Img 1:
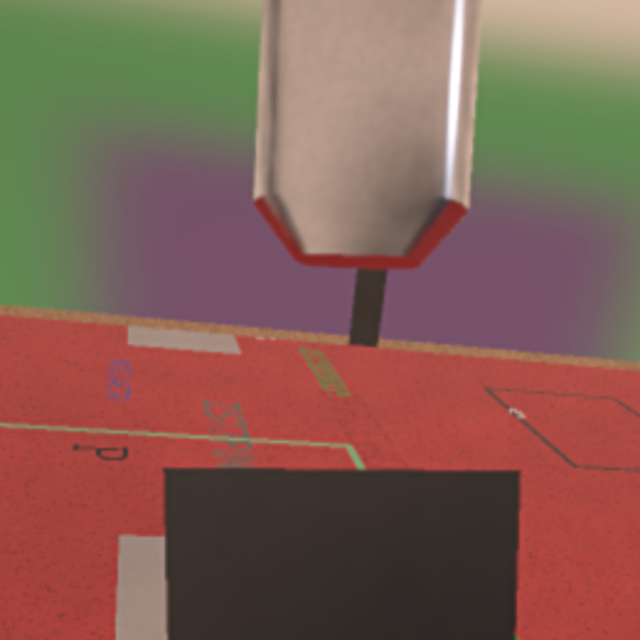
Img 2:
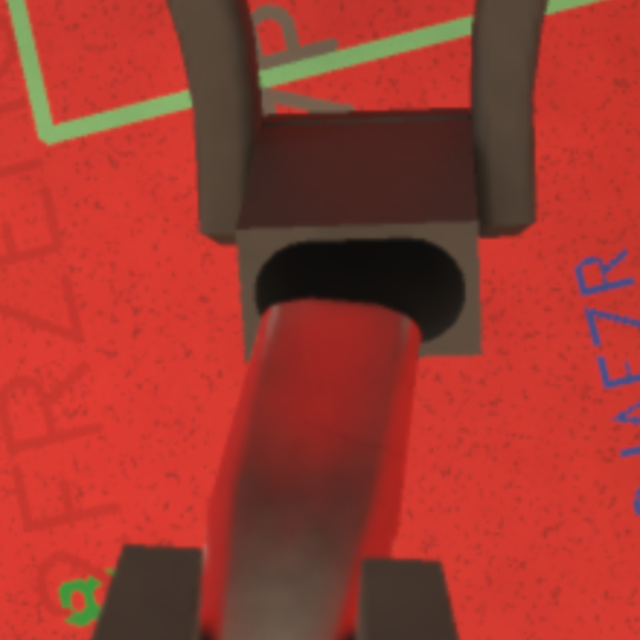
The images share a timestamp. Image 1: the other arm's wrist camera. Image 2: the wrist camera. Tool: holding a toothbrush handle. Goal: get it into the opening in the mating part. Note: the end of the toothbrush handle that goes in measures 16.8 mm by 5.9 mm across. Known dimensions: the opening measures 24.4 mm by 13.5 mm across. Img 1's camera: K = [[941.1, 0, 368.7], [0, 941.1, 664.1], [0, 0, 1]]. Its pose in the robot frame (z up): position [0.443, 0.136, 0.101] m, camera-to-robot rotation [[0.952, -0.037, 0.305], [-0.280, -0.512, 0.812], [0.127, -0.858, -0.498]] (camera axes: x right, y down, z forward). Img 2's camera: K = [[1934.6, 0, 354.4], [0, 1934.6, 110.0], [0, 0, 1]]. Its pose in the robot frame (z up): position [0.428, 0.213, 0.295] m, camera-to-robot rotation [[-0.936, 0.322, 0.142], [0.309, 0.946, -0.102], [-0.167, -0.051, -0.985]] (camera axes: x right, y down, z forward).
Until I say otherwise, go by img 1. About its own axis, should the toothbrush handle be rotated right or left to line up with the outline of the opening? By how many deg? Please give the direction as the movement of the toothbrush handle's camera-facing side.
6° right

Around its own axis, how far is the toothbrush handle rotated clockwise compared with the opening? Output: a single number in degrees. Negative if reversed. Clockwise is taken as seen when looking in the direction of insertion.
6

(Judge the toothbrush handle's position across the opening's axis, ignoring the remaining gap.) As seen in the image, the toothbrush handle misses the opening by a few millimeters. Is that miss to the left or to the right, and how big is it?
To the right, 0.9 mm

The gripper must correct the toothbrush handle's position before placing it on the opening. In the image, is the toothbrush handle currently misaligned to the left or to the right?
To the right

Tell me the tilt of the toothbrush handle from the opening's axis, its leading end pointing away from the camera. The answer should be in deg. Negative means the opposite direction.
-2

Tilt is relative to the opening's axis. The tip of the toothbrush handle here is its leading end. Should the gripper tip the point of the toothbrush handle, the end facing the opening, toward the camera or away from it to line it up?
Away from it

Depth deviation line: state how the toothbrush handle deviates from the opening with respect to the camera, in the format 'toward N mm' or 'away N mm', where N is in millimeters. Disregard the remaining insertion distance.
toward 4.5 mm

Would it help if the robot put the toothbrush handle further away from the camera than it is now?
Yes

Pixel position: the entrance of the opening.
(344, 474)

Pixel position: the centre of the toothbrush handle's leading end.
(357, 261)

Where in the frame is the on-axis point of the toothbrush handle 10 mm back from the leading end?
(364, 127)

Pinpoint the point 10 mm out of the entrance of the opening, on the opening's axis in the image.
(345, 354)

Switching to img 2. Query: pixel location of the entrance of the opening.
(359, 293)

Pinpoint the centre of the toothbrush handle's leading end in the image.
(343, 316)

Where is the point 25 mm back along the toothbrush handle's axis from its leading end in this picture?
(319, 434)

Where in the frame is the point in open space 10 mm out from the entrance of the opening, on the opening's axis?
(357, 330)

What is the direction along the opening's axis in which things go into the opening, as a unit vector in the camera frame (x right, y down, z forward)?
[0.03, -0.32, 0.95]

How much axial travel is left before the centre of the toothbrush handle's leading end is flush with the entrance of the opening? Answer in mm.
16.2 mm

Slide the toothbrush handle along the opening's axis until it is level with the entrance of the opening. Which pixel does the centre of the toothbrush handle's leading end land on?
(349, 256)

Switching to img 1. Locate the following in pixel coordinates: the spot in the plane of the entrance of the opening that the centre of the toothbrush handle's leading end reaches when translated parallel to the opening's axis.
(355, 471)

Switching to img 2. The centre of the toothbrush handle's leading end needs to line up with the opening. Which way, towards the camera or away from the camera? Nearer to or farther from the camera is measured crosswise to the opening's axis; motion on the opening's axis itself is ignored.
Away
